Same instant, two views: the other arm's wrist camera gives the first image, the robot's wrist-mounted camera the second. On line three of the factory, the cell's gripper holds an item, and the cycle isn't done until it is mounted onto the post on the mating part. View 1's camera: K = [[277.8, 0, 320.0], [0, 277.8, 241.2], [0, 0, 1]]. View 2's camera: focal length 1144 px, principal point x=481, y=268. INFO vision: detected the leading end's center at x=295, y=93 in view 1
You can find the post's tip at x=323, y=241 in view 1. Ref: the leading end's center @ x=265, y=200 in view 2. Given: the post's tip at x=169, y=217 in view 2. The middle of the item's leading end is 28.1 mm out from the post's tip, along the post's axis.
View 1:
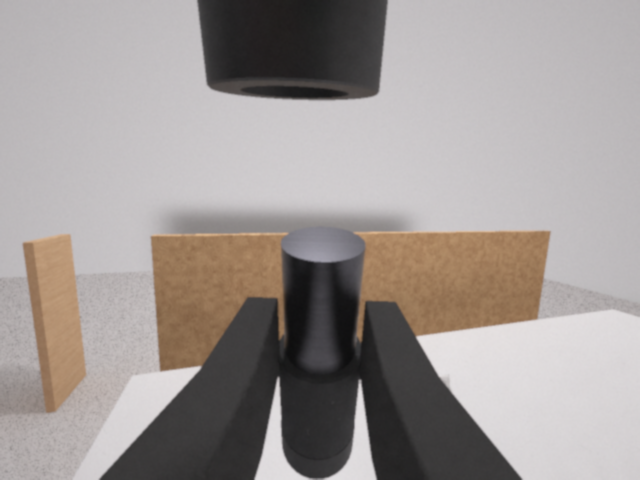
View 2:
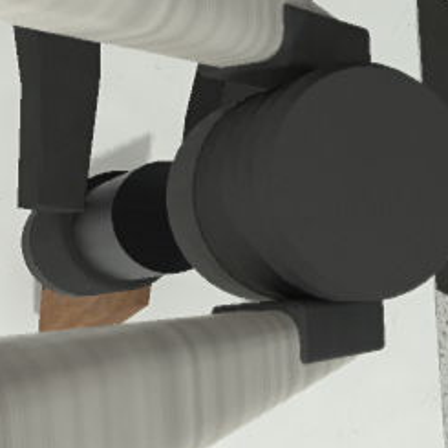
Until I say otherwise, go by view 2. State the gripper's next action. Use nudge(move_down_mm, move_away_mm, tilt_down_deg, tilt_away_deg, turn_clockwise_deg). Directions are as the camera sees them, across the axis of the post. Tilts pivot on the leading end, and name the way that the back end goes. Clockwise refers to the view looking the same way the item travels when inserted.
nudge(-1.5, -5.4, -1, 1, 0)
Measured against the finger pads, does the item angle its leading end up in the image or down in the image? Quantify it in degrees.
0°
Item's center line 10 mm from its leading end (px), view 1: x=294, y=21
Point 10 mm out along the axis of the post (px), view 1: x=324, y=196
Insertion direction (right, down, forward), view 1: [-0.02, 0.91, 0.41]
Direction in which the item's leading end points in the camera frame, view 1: [-0.03, 0.92, 0.38]
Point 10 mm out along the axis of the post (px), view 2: x=188, y=211
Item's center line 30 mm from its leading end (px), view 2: x=354, y=183
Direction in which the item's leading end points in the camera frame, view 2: [-0.51, 0.02, 0.86]
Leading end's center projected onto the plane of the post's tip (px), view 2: x=203, y=217
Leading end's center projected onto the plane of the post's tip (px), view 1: x=297, y=242
